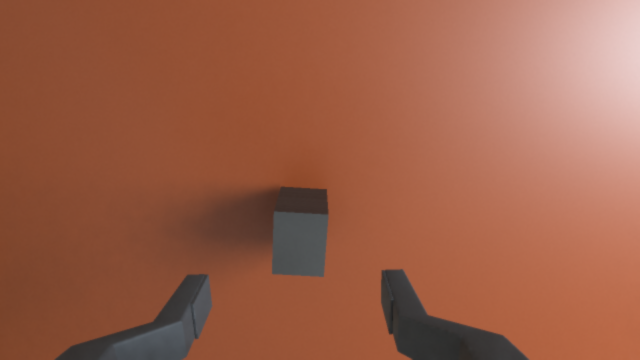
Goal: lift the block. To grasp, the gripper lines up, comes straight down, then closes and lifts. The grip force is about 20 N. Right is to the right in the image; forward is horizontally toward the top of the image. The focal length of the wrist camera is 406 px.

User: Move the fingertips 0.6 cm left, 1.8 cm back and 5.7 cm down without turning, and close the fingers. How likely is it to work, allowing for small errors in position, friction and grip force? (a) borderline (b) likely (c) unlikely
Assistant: a
